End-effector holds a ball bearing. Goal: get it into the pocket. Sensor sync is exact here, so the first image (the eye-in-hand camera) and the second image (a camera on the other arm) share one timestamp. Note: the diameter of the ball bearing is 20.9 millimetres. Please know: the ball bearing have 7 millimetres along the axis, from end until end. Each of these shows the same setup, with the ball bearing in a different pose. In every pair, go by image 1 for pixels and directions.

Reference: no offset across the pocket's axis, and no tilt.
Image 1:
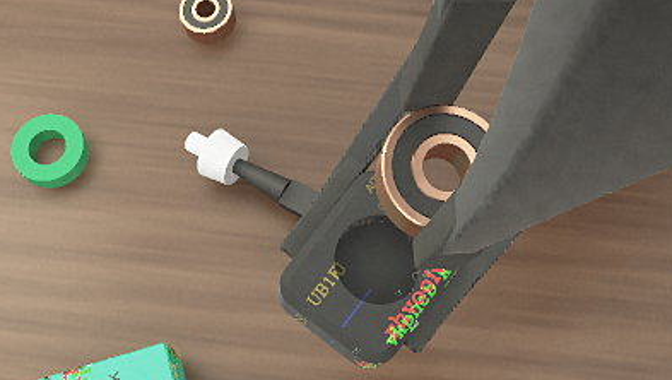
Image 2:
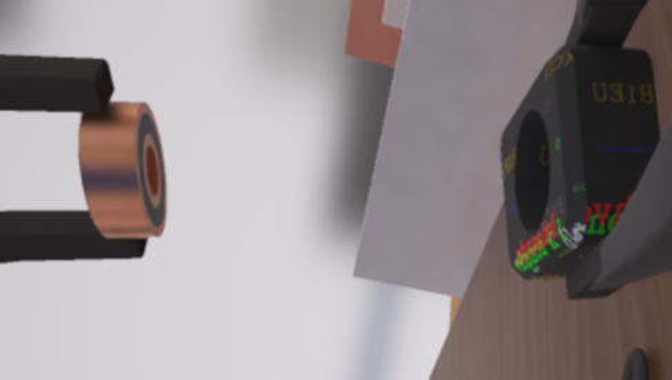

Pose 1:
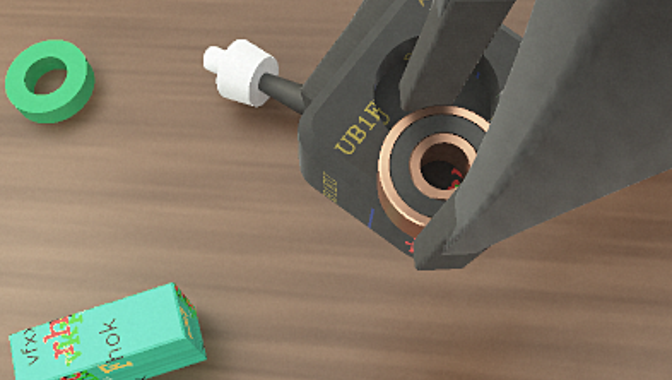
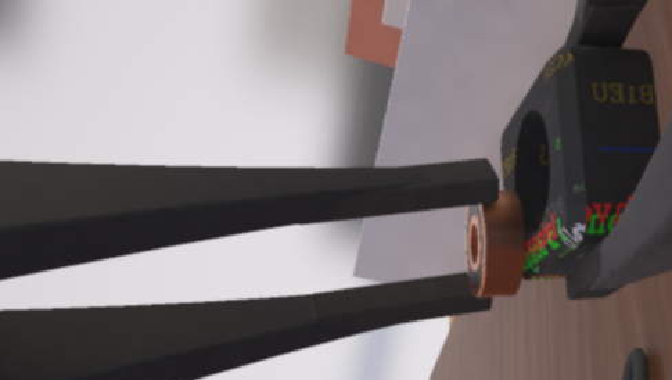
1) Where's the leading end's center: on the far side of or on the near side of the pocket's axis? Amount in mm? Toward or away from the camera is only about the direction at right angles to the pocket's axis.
near side, 16 mm
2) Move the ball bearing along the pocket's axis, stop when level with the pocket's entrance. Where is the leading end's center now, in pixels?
(438, 185)
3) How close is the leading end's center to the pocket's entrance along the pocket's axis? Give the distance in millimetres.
1 mm
